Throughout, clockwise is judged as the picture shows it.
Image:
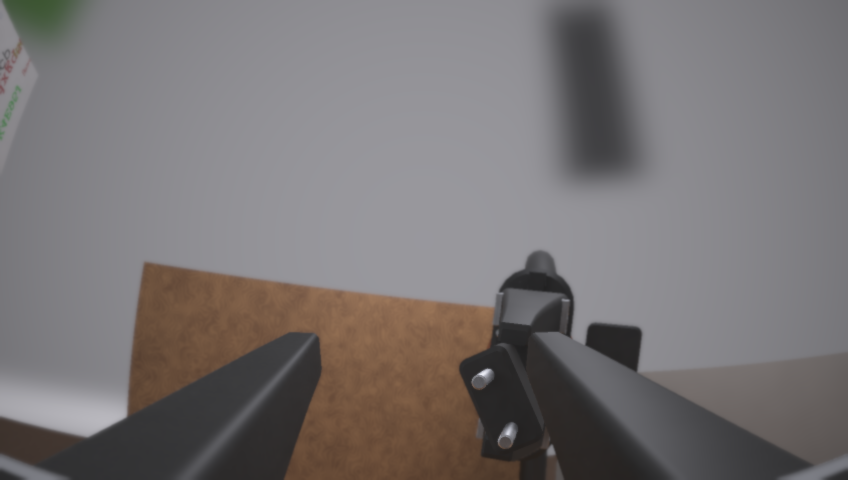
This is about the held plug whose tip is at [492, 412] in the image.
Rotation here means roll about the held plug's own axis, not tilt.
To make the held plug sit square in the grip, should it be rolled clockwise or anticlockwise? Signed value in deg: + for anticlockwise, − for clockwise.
-32
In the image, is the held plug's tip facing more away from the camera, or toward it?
Toward
